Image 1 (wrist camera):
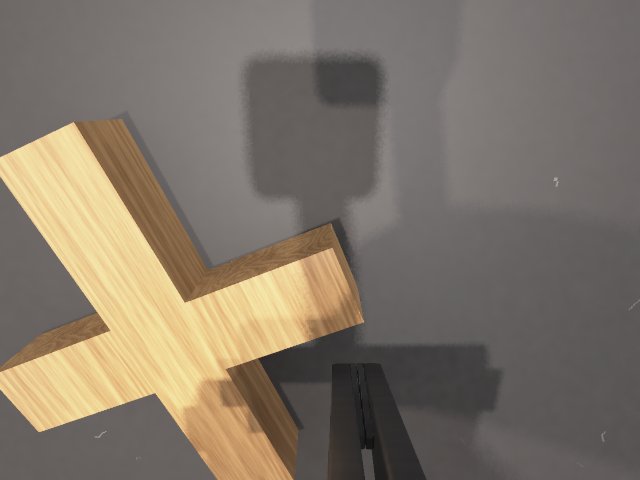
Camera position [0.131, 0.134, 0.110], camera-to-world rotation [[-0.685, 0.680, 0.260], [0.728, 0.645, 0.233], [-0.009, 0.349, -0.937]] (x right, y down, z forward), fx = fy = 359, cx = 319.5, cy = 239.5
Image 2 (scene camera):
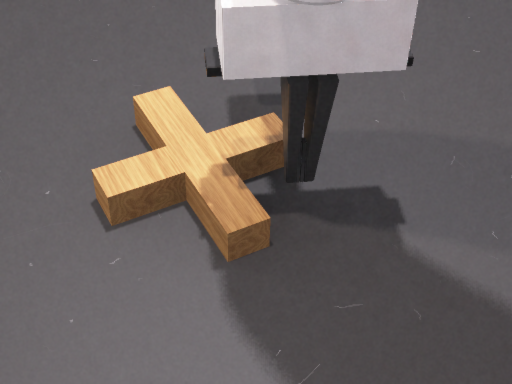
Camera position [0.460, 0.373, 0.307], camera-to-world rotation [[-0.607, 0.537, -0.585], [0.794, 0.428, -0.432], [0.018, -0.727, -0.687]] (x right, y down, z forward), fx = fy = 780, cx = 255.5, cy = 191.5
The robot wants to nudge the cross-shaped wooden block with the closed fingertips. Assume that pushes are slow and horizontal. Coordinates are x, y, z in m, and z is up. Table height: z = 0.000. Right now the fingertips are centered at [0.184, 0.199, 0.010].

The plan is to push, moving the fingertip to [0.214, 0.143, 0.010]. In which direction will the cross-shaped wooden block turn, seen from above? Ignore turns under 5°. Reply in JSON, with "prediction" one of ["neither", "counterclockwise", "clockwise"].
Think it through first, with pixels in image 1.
The push goes from [356, 367] to [168, 325].
In image 1, it goes mostly left.
The center of mass is at [182, 329].
The push's line passes through the center of mass.
Pushing left, through the center of mass, slides it with almost no turn.
Answer: {"prediction": "neither"}

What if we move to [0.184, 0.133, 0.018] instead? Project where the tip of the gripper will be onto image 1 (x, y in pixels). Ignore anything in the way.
[191, 254]
